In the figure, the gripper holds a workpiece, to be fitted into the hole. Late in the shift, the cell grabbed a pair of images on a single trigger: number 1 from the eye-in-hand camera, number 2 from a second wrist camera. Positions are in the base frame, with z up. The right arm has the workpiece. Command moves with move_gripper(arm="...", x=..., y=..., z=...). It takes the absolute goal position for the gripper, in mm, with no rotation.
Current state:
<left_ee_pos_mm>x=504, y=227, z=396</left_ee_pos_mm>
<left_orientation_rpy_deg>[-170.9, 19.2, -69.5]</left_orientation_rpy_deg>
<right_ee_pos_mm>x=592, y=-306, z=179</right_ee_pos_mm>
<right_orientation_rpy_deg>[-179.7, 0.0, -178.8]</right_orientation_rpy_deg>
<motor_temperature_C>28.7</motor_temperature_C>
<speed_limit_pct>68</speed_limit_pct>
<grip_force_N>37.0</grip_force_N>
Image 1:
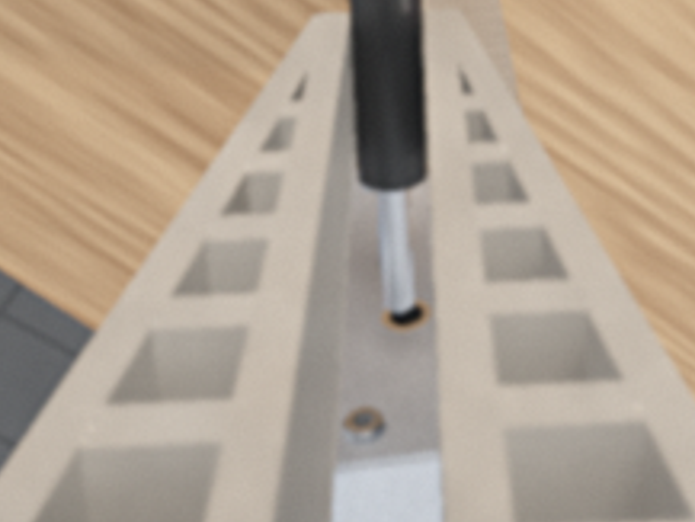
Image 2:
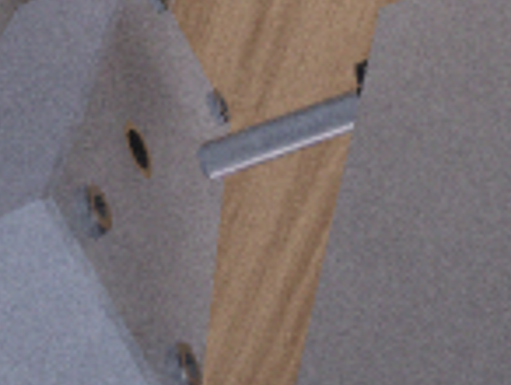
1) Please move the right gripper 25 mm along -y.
move_gripper(arm="right", x=592, y=-331, z=179)
